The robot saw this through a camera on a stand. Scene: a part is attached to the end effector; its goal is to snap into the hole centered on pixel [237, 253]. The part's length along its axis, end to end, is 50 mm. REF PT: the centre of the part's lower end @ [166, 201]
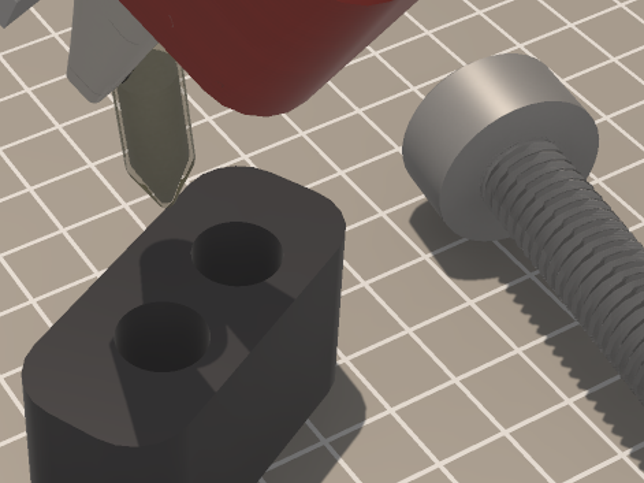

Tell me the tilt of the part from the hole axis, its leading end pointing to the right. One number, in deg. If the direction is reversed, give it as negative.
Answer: 5
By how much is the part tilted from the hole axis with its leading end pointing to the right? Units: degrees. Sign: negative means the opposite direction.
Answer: 5
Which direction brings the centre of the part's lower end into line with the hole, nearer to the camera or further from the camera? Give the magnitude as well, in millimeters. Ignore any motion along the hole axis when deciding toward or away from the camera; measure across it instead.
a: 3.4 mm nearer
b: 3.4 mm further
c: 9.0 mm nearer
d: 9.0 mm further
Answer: a
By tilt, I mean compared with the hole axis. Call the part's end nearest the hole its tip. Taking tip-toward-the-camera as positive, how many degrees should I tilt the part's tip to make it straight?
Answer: 6 degrees
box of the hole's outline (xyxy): [191, 221, 283, 286]
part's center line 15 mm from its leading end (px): [155, 133]
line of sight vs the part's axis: 41°
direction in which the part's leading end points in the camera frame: [0.14, 0.68, 0.72]
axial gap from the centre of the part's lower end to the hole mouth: 7.5 mm
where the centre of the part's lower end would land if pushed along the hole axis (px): [166, 237]
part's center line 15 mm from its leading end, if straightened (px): [165, 125]
